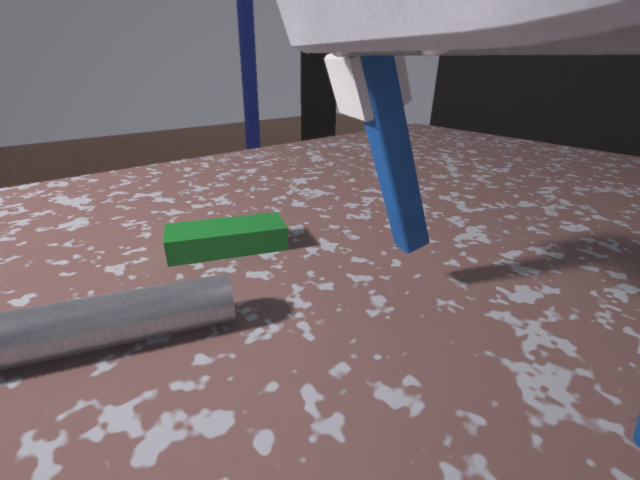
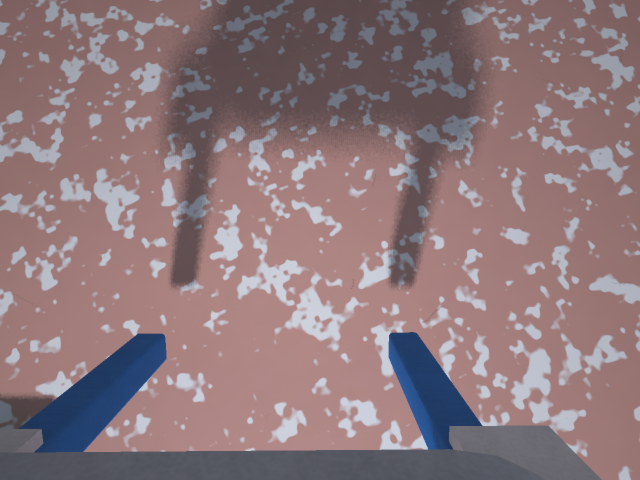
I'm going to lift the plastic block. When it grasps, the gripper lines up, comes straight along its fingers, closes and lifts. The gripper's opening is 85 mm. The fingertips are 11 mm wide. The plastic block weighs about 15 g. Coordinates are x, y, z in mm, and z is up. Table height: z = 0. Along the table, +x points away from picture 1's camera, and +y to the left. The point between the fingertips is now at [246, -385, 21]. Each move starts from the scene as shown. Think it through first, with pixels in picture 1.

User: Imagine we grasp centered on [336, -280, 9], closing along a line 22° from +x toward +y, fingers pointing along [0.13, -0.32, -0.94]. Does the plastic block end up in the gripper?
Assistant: Open fingertips: [215, 198] and [242, 259]
Their height above the table: 9 mm
Way in: clear.
The fingers overlap it by 5 mm from their tips.
Width at the pads: 22 mm
Once gripped, the pads press on it head-on.
Weight: about 15 g
Center of mass: [227, 237]
The pads can hold that.
Answer: Yes.

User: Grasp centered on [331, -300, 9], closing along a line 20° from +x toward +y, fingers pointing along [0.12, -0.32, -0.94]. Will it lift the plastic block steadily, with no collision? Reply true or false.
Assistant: Open fingertips: [247, 201] and [282, 265]
Their height above the table: 9 mm
Way in: clear.
The fingers overlap it by 6 mm from their tips.
Width at the pads: 22 mm
Once gripped, the pads press on it head-on.
Weight: about 15 g
Center of mass: [227, 237]
The pads can hold that.
Answer: true

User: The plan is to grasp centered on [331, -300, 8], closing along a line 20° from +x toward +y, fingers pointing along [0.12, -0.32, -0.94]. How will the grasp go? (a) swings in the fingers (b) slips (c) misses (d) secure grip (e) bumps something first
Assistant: Open fingertips: [247, 203] and [282, 269]
Their height above the table: 8 mm
Way in: clear.
The fingers overlap it by 7 mm from their tips.
Width at the pads: 22 mm
Once gripped, the pads press on it head-on.
Weight: about 15 g
Center of mass: [227, 237]
The pads can hold that.
Answer: d

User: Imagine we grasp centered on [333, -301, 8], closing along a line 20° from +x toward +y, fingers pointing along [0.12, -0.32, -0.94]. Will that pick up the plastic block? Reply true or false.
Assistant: Open fingertips: [249, 202] and [284, 267]
Their height above the table: 8 mm
Way in: clear.
The fingers overlap it by 7 mm from their tips.
Width at the pads: 22 mm
Once gripped, the pads press on it head-on.
Weight: about 15 g
Center of mass: [227, 237]
The pads can hold that.
Answer: true

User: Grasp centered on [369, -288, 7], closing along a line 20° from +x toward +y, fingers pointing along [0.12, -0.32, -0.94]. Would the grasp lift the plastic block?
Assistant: Open fingertips: [241, 185] and [267, 233]
Their height above the table: 7 mm
Way in: a finger hits the plastic block at [256, 232].
Answer: No

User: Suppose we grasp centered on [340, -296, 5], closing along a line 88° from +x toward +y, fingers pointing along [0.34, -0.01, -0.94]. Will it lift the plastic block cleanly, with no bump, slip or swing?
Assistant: Open fingertips: [180, 225] and [334, 230]
Their height above the table: 5 mm
Way in: clear.
The fingers overlap it by 10 mm from their tips.
They meet a corner or a slope.
That's too steep for friction to hold.
Answer: No.
